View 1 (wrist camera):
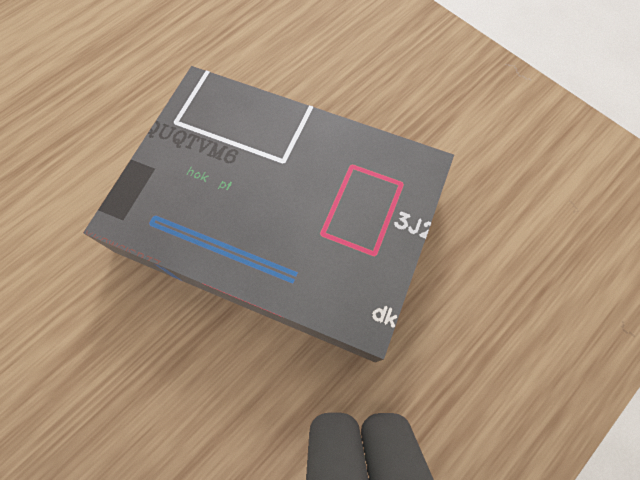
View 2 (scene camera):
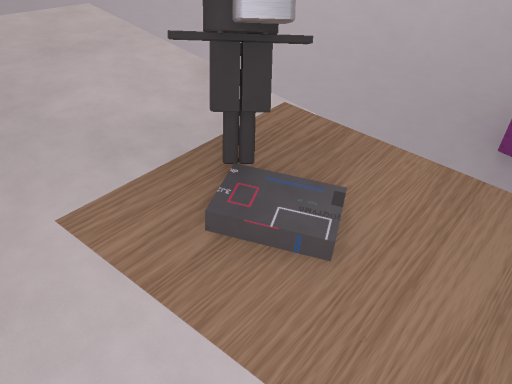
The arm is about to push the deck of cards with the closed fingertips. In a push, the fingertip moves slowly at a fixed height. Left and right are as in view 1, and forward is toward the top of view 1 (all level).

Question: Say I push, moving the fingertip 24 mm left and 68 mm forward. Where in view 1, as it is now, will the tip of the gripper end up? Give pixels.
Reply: [279, 204]

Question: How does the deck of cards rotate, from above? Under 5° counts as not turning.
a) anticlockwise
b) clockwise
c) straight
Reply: a
